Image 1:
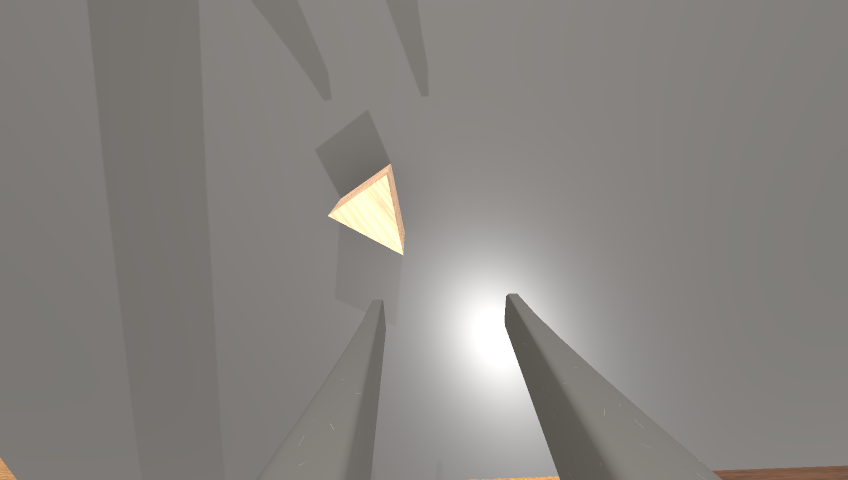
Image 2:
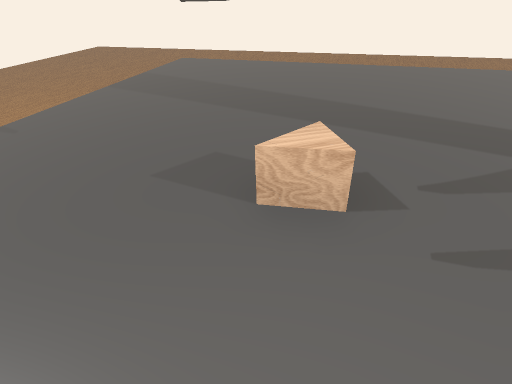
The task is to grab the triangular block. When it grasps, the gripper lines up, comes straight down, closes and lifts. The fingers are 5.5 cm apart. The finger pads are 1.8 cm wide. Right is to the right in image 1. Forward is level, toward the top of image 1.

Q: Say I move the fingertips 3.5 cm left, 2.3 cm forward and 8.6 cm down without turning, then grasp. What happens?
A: A finger hits the triangular block on the way in.
